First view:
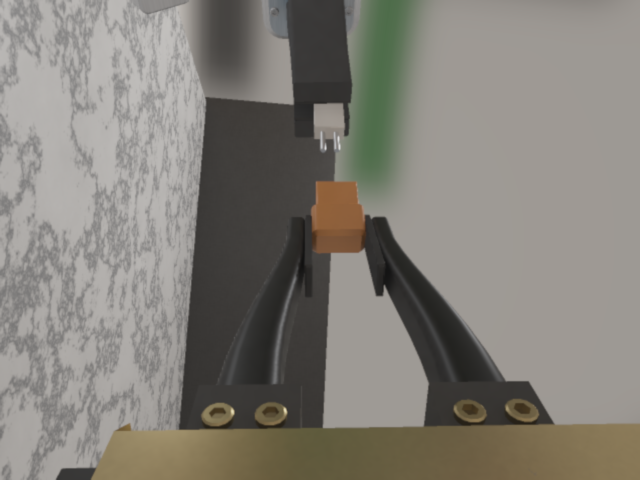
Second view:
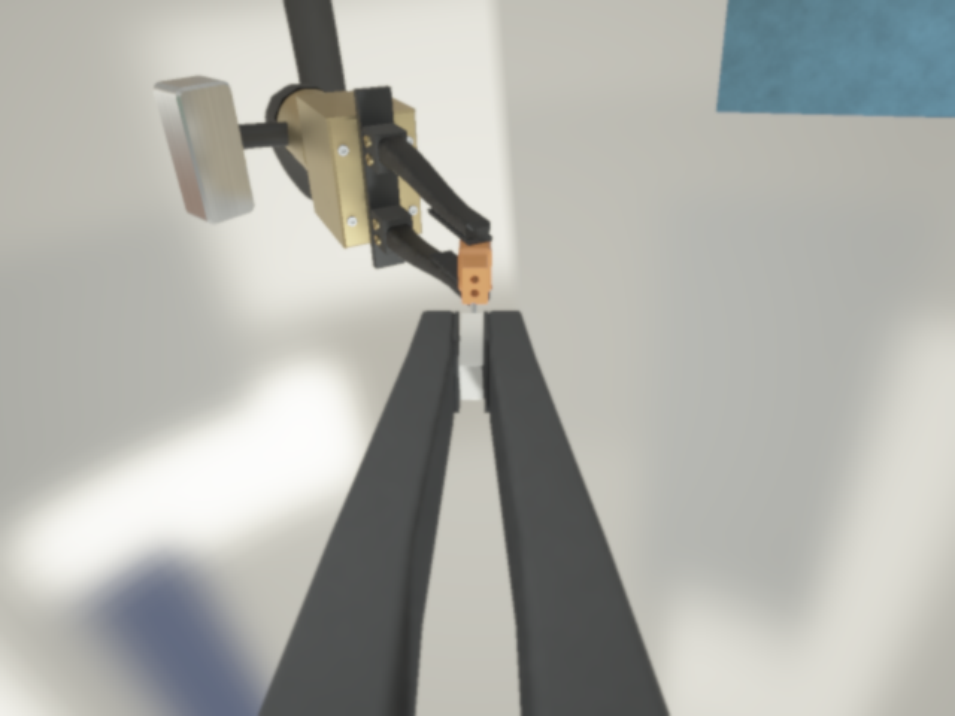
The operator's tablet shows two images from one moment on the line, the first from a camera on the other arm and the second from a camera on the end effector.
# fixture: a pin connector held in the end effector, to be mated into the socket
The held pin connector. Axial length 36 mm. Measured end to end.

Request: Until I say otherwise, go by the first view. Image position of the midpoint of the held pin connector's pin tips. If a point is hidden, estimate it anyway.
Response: (330, 150)
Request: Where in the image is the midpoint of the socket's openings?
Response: (335, 189)
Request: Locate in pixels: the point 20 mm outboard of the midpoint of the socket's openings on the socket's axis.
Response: (333, 150)
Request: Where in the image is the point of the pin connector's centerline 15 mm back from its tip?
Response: (328, 124)
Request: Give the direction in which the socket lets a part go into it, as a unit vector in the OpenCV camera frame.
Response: [0.02, 0.79, -0.62]
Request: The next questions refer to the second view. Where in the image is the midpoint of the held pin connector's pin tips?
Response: (473, 312)
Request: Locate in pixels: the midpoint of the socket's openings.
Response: (474, 286)
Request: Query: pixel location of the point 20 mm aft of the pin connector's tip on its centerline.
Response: (472, 348)
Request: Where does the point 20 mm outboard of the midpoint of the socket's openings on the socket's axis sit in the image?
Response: (473, 316)
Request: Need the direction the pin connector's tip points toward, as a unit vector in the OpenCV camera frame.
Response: [0.01, -0.56, 0.83]
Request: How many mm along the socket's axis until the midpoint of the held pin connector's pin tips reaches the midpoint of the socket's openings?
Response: 20.1 mm
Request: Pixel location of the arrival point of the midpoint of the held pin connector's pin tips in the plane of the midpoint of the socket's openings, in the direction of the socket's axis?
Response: (474, 282)
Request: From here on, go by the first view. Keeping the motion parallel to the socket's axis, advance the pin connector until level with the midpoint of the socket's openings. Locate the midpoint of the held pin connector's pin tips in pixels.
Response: (331, 189)
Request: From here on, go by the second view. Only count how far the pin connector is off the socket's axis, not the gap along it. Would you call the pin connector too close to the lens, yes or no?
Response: Yes
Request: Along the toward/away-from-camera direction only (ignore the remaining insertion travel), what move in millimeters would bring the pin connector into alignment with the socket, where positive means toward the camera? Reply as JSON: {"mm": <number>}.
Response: {"mm": -1.4}
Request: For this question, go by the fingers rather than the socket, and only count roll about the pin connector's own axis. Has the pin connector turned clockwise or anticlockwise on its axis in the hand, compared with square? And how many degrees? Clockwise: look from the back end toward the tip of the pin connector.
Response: Anticlockwise, 2 deg
